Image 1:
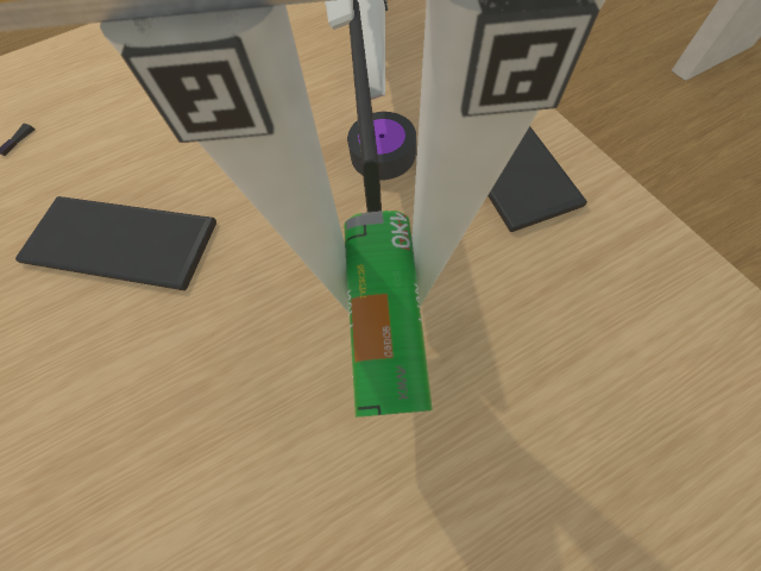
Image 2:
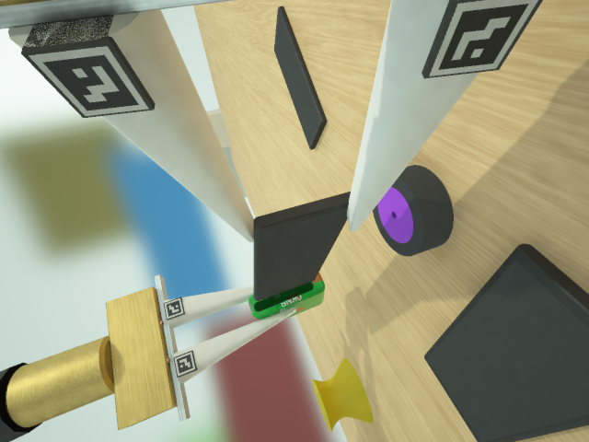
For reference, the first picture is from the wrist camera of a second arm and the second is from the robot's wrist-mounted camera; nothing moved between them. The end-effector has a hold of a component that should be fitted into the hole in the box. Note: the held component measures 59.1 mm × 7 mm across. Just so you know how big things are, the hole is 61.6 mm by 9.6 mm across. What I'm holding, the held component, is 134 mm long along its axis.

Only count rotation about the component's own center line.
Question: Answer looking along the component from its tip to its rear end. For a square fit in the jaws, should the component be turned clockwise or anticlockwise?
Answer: anticlockwise
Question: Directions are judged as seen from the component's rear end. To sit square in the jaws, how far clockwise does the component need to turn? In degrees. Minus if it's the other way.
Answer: 17.2
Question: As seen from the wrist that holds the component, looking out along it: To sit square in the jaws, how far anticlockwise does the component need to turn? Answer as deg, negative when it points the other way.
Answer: -17.2
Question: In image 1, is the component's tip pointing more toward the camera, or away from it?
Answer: toward
